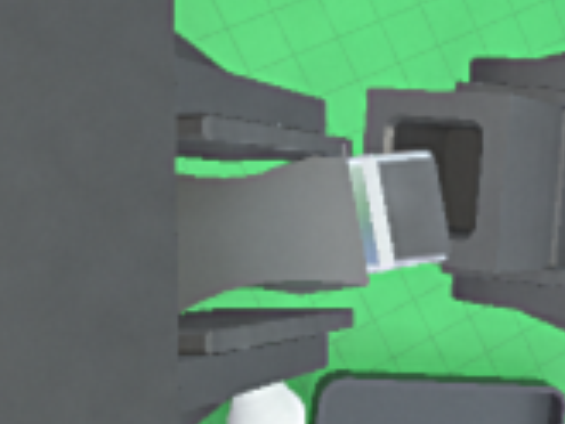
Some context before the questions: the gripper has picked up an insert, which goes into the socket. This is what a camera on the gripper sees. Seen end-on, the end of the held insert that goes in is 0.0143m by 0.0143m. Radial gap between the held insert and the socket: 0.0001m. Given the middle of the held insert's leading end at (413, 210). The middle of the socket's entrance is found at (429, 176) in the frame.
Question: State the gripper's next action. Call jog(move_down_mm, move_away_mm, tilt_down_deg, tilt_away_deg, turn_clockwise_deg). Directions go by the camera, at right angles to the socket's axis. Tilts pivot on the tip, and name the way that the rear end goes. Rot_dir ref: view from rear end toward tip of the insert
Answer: jog(-4.6, -0.2, -8, -19, 14)

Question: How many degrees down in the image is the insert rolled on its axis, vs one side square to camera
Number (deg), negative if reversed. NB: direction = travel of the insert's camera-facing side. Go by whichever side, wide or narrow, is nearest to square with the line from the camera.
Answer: -3

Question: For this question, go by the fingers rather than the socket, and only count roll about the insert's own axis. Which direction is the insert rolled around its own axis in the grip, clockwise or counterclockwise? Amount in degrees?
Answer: Counterclockwise, 6°

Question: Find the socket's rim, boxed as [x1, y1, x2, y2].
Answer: [382, 120, 479, 235]

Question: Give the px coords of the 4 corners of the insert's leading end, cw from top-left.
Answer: (377, 167), (433, 151), (452, 255), (394, 264)

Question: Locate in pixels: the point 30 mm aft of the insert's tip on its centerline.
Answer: (187, 241)

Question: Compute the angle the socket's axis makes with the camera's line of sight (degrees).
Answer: 36°

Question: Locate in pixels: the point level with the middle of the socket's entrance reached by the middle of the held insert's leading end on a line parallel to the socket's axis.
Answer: (426, 210)
